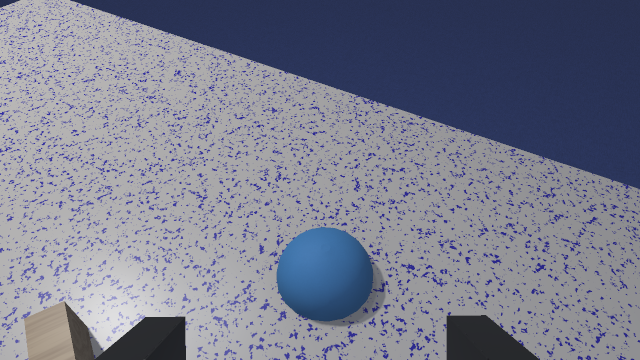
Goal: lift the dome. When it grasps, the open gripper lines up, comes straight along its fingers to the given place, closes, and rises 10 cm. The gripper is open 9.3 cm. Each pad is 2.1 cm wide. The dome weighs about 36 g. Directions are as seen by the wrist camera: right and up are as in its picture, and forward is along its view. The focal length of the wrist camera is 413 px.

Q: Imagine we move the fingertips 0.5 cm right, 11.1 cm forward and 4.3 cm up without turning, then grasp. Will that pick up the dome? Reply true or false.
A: false

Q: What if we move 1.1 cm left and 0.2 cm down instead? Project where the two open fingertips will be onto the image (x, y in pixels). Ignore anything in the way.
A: (156, 353) and (417, 351)

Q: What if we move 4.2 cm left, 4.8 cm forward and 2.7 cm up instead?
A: (130, 248) and (327, 248)

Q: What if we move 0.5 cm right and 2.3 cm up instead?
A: (199, 281) and (460, 280)
